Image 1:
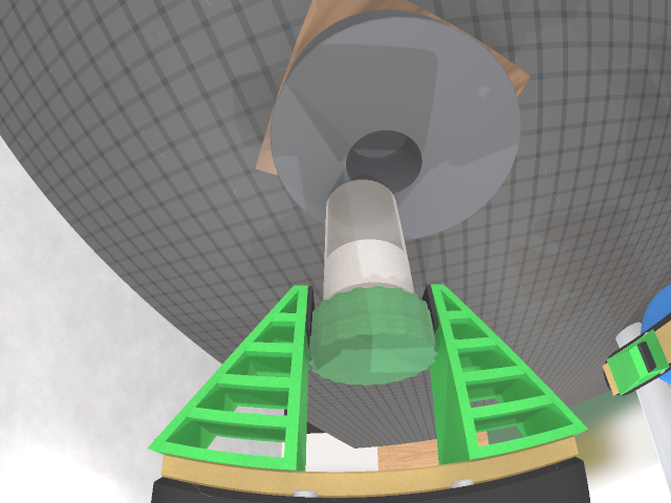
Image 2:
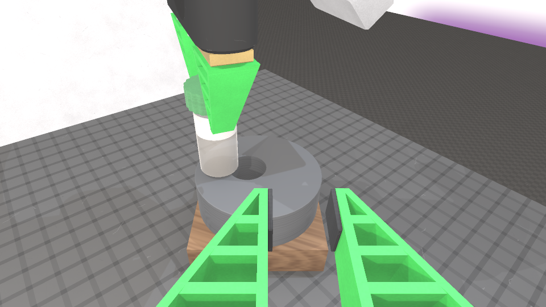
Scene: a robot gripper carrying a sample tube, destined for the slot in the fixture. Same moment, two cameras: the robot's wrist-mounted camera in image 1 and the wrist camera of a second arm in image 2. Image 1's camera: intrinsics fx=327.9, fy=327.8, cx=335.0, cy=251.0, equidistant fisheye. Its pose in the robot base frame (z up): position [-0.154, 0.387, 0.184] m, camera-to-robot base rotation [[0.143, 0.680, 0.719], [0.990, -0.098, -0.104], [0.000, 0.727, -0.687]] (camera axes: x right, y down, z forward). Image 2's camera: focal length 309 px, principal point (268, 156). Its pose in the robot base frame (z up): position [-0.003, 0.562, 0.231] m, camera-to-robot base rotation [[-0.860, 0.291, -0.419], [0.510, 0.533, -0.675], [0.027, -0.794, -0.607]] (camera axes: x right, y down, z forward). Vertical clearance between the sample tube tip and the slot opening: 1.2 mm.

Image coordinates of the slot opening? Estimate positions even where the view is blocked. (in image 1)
(384, 164)
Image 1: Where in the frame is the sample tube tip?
(361, 207)
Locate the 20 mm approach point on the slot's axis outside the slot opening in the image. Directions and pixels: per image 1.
(391, 196)
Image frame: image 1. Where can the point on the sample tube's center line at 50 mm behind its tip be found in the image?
(369, 309)
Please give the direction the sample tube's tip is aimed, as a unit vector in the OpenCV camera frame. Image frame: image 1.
[0.00, -0.73, 0.69]
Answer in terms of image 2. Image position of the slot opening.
(247, 167)
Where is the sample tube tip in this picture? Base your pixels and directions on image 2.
(219, 165)
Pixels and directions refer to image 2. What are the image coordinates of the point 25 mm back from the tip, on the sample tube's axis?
(217, 139)
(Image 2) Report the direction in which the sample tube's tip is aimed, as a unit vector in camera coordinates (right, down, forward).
[-0.02, 0.79, 0.61]
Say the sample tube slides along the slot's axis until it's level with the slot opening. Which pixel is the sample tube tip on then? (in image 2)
(219, 166)
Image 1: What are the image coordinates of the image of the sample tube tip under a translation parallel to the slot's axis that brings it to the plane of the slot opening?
(361, 205)
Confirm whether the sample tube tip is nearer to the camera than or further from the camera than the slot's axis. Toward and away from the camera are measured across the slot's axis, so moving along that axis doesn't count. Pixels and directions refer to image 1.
Further
